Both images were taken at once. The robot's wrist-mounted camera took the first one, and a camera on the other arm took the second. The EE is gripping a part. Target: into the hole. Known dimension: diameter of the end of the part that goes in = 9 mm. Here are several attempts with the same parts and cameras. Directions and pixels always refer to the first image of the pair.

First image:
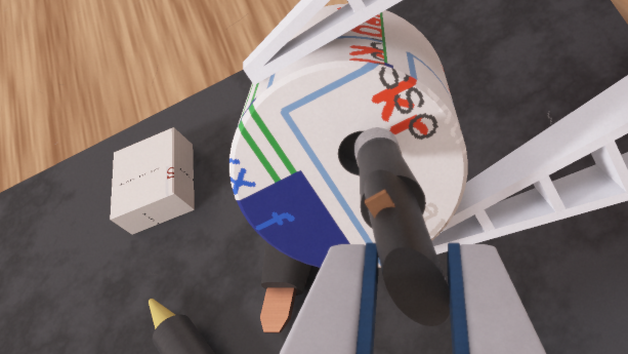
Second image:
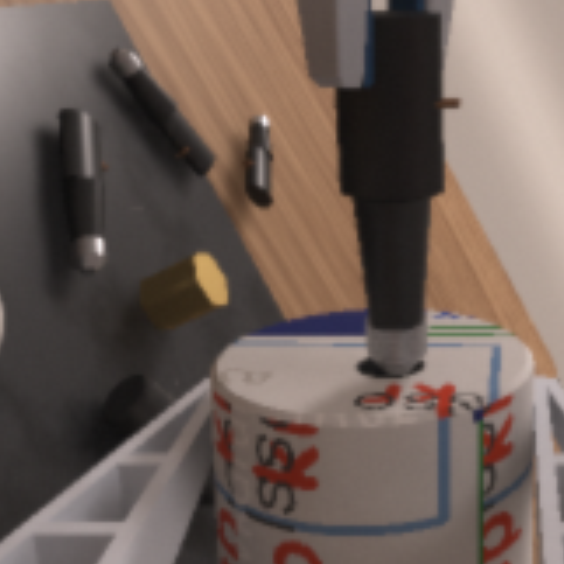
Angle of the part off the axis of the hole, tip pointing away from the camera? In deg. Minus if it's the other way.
+3
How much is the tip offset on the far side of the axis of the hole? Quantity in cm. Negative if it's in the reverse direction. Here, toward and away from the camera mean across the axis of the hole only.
-0.30
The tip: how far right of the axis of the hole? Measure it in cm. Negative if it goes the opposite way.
+0.24
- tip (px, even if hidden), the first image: (374, 141)
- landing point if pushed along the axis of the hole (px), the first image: (374, 140)
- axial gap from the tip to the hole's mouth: 0.07 cm

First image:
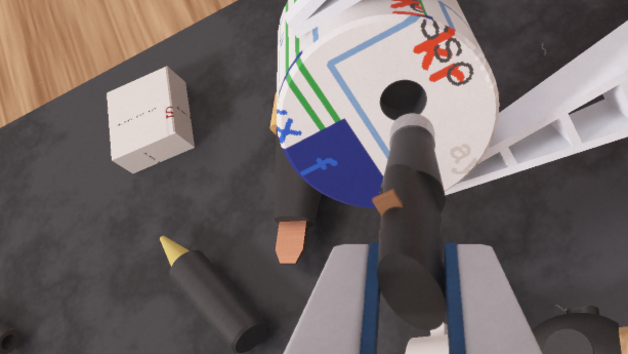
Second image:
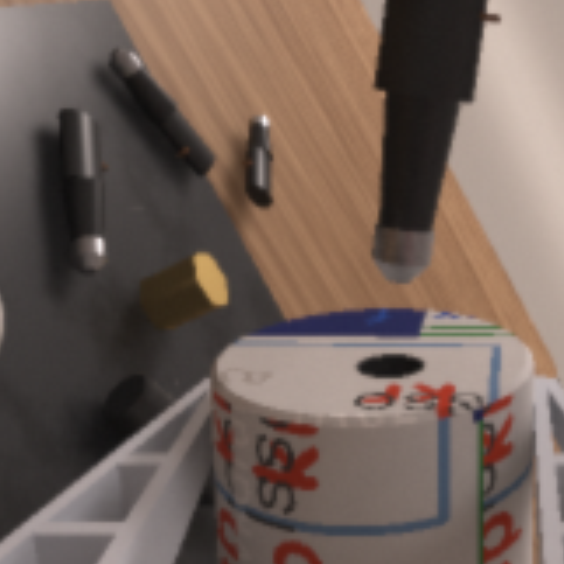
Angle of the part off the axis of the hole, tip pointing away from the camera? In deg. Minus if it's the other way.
+6
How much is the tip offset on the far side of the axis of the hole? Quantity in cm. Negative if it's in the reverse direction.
-0.16
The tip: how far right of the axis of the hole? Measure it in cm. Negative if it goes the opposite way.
+0.04
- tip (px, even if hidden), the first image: (412, 126)
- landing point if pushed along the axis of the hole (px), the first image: (403, 94)
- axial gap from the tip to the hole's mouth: 1.37 cm

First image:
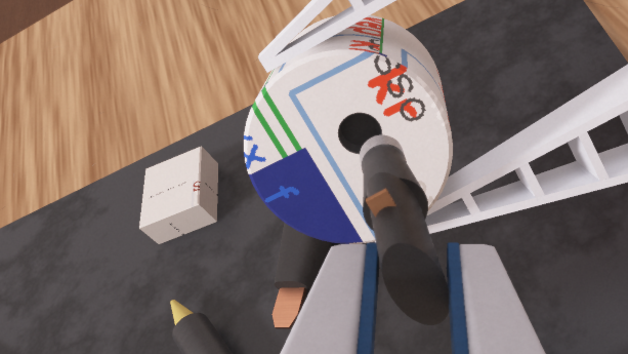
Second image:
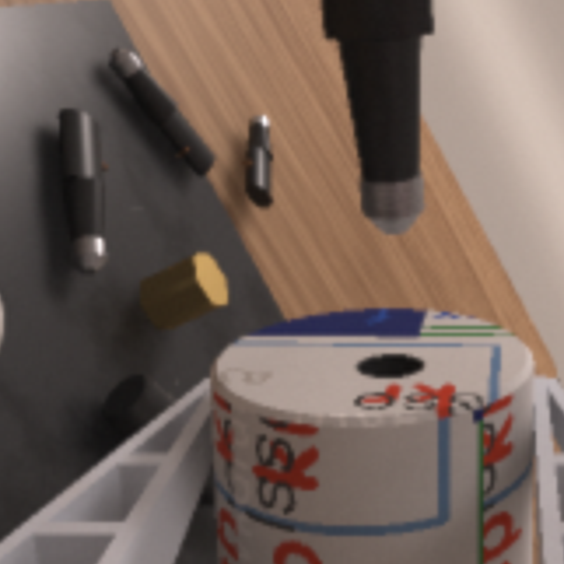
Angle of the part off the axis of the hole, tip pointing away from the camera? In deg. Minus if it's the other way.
+1
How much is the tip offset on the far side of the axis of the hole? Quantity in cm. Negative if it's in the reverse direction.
-0.53
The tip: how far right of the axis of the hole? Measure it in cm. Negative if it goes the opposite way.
+0.47
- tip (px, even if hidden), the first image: (379, 150)
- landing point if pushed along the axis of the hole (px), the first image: (381, 114)
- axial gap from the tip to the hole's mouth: 2.29 cm

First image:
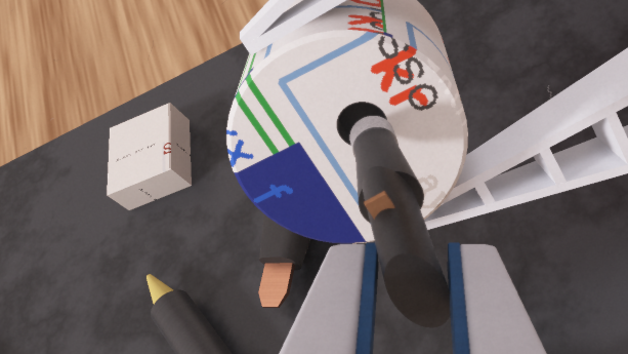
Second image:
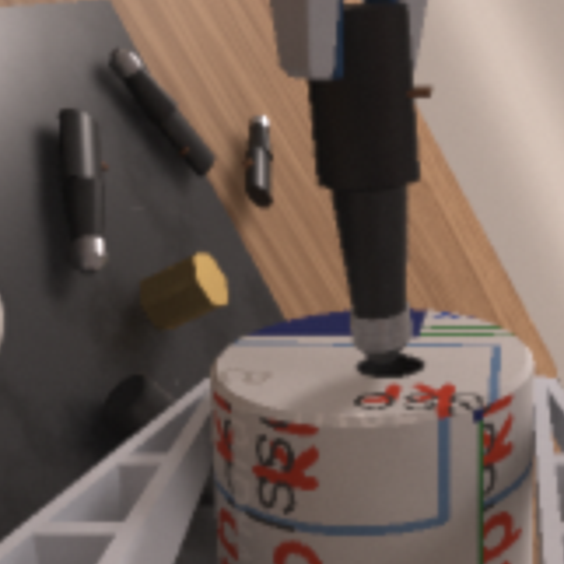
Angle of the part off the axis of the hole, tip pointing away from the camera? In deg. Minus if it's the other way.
0
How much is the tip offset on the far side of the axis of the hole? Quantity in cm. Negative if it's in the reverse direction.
+0.01
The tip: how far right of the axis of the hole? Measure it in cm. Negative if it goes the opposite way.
+0.16
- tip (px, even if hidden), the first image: (370, 129)
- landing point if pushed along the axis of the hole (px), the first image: (369, 125)
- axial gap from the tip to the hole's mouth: 0.17 cm
